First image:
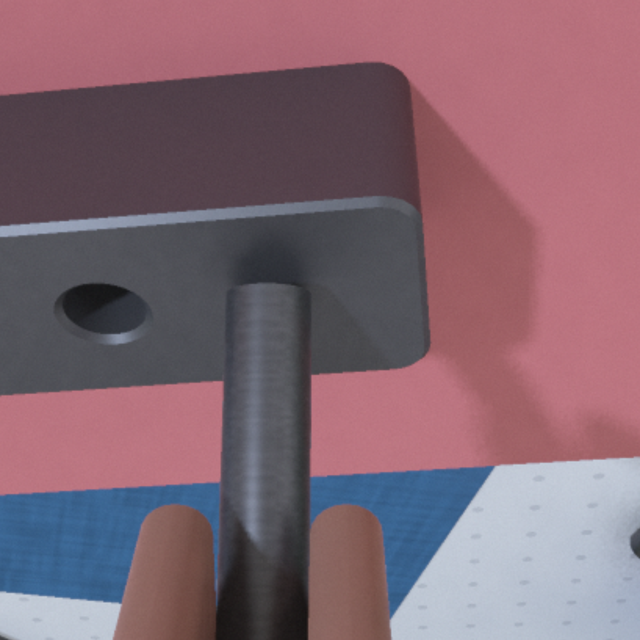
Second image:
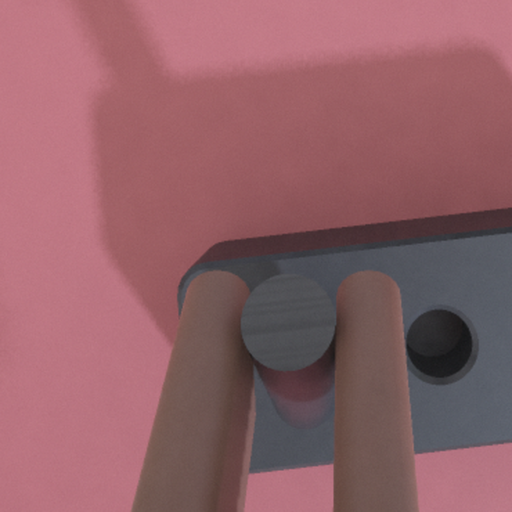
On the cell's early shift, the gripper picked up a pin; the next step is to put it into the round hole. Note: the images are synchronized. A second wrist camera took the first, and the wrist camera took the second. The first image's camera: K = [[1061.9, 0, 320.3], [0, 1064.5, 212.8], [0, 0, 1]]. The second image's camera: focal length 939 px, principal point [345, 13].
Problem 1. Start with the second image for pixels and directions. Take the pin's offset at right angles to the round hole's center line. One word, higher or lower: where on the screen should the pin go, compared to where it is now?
higher

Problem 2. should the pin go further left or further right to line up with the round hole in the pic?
further right

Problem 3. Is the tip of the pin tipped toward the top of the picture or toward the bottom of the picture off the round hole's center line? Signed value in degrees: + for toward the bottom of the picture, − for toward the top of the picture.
25
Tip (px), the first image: [268, 294]
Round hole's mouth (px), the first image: [103, 314]
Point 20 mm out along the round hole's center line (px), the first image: [73, 485]
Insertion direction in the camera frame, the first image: [0.00, -0.72, 0.69]
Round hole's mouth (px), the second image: [439, 344]
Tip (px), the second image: [305, 393]
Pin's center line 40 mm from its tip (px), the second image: [289, 327]
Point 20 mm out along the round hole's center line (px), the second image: [457, 389]
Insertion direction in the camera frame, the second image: [0.00, 0.10, 1.00]
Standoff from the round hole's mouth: 1.9 mm
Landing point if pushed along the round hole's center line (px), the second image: [306, 389]
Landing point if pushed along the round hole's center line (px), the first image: [269, 279]

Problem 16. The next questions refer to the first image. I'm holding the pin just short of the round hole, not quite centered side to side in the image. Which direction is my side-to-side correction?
Leftward.

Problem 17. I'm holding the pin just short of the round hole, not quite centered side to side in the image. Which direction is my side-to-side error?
Rightward.
